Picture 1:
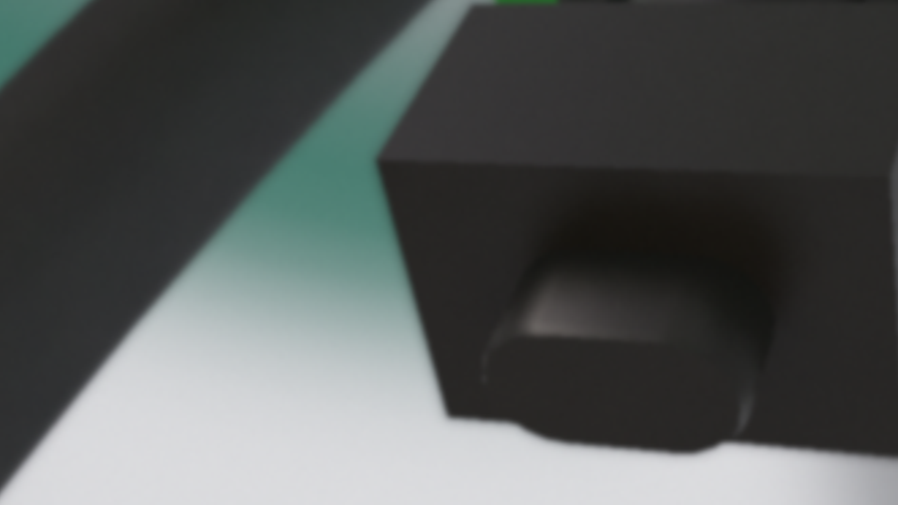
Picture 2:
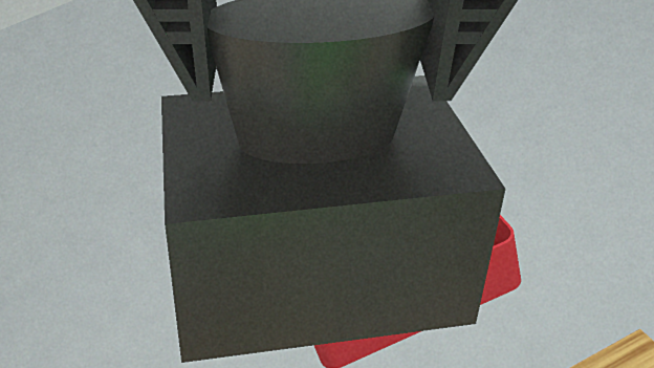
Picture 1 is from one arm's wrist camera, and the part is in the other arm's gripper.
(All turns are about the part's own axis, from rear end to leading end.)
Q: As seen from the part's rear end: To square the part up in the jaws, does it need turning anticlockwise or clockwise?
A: Clockwise

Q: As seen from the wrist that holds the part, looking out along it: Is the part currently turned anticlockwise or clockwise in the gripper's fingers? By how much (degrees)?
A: Anticlockwise, 9 degrees

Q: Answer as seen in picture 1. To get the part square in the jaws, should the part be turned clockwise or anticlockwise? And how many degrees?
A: Anticlockwise, 9 degrees
